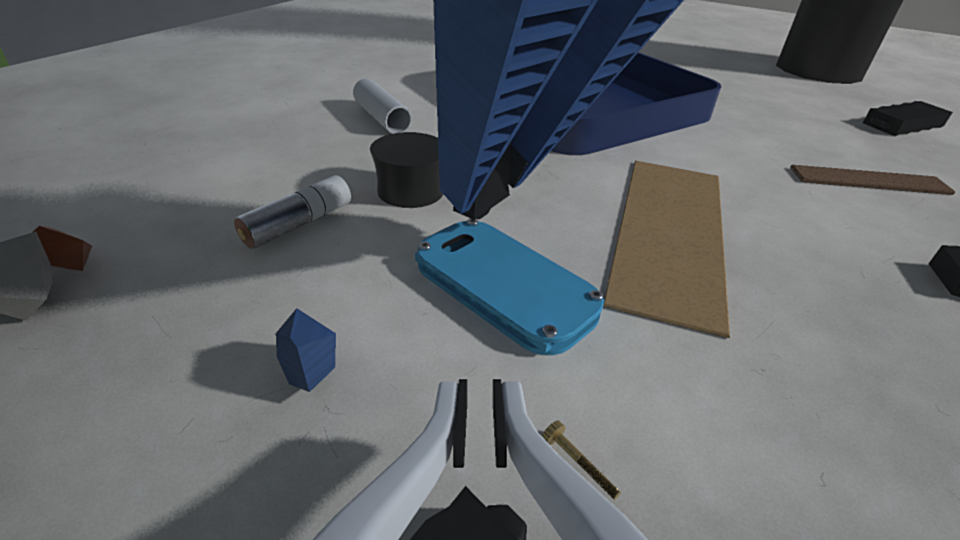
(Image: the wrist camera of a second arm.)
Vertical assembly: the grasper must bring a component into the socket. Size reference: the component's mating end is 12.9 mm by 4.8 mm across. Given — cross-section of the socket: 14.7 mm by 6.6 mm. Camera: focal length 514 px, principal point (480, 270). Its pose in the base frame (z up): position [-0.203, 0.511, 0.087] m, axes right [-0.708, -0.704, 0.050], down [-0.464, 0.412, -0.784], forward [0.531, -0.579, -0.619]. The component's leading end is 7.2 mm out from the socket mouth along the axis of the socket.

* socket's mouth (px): (457, 242)
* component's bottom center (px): (481, 215)
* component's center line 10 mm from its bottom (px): (482, 194)
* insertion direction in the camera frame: [-0.05, 0.78, 0.62]
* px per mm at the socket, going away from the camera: 1.4
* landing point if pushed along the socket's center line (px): (480, 229)
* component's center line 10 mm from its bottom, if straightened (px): (483, 194)

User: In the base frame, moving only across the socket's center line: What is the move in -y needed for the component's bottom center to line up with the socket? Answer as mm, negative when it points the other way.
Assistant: -14

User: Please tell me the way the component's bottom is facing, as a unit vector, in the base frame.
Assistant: [-0.03, -0.04, -1.00]

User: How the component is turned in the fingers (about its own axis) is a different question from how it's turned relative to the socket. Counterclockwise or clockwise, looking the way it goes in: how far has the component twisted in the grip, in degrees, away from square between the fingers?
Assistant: counterclockwise, 7 degrees

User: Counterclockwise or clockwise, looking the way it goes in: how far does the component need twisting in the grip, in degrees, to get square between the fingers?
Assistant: clockwise, 7 degrees

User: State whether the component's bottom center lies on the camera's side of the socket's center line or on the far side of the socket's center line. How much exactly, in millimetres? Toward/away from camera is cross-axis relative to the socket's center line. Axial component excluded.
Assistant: far side, 10 mm

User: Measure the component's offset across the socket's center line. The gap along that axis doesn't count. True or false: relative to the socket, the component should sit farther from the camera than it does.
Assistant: False

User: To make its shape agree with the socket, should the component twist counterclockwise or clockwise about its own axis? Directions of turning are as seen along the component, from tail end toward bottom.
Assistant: clockwise

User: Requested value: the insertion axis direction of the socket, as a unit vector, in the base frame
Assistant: [0.00, 0.00, -1.00]
